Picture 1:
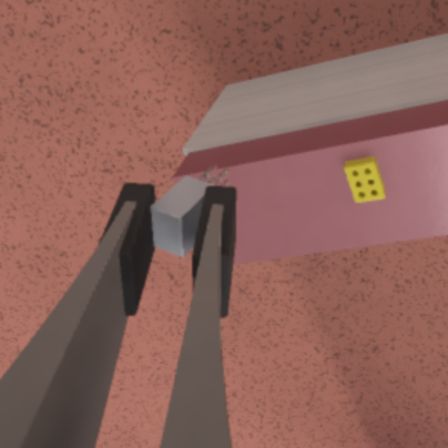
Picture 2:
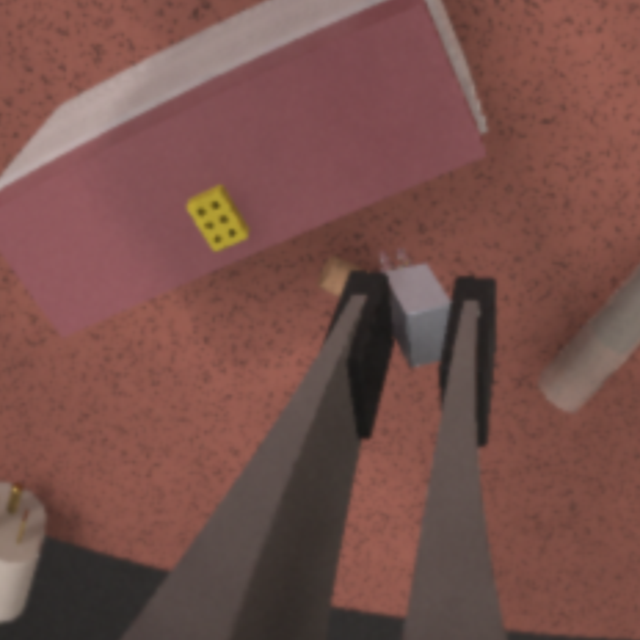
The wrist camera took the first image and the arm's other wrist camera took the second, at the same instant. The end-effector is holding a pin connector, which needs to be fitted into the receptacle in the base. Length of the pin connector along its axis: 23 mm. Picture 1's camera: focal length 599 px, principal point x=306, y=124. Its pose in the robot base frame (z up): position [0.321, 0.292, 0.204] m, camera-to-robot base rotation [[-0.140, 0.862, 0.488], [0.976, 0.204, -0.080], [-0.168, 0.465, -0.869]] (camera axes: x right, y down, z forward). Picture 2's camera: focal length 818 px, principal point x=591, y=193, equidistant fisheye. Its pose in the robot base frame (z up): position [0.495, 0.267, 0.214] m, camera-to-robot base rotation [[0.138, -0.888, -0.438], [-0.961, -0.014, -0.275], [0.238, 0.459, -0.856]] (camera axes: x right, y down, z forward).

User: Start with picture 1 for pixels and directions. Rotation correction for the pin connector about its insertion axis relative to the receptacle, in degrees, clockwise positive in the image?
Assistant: -22

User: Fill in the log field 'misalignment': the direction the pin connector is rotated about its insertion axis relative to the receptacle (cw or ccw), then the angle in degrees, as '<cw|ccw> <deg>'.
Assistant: cw 22

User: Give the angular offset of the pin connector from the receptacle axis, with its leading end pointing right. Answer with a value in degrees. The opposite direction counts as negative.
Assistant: +14
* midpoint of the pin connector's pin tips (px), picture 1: x=221, y=180
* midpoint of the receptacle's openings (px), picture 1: x=364, y=183
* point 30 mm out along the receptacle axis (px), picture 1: x=353, y=256
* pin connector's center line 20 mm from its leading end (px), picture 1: x=175, y=224
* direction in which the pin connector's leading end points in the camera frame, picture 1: [0.41, -0.43, 0.81]
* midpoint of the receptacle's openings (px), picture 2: x=216, y=223
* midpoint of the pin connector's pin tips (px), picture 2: x=392, y=269
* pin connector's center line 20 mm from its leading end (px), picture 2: x=424, y=326
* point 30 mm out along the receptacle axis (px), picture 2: x=191, y=308
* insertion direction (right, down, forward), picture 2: [-0.24, -0.46, 0.86]
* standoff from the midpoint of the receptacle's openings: 14 mm
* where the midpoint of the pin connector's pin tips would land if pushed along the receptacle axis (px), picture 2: x=390, y=231
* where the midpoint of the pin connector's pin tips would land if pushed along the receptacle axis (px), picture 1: x=236, y=151
